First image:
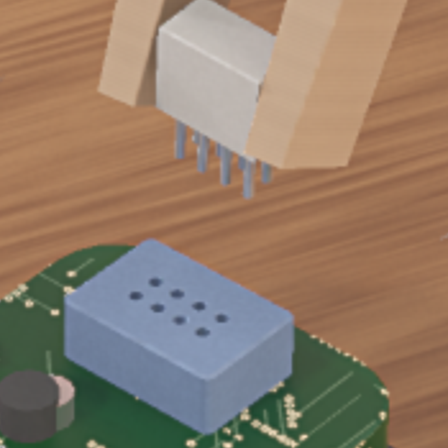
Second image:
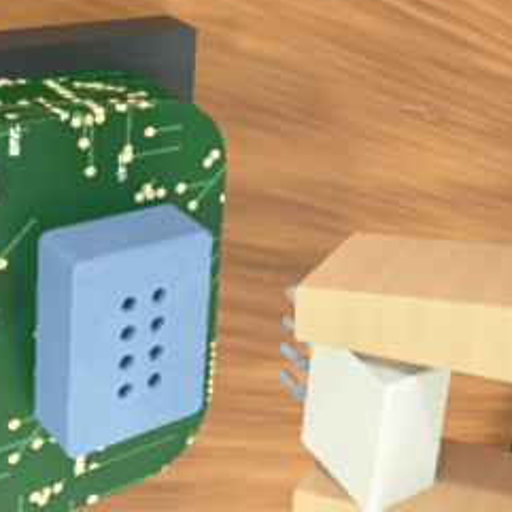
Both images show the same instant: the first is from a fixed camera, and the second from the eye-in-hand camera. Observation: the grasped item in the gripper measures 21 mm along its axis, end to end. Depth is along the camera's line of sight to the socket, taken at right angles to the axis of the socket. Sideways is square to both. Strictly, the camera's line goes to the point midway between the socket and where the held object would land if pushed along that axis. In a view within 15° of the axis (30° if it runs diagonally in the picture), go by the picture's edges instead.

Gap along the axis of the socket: 11.8 mm
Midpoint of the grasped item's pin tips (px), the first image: [223, 167]
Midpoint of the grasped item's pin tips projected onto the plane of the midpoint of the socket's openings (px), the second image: [242, 284]
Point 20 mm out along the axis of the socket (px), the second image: [241, 433]

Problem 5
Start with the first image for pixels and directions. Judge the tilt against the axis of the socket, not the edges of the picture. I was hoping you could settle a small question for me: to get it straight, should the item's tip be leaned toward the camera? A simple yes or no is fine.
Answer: Yes

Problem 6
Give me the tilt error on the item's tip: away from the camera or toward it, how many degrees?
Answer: Away from the camera, 5°
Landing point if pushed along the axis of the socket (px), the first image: [222, 245]
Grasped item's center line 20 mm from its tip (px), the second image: [408, 435]
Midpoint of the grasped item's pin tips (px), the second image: [300, 328]

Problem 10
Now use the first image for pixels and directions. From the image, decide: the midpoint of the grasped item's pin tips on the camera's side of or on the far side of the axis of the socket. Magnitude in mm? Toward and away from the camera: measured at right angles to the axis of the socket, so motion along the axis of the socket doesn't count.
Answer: Far side, 11.8 mm

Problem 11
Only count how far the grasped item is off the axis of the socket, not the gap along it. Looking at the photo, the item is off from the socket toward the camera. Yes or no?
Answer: No
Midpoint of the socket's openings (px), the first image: [178, 305]
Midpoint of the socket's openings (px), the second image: [143, 343]
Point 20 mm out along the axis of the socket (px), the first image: [179, 172]
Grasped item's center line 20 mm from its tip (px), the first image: [229, 42]
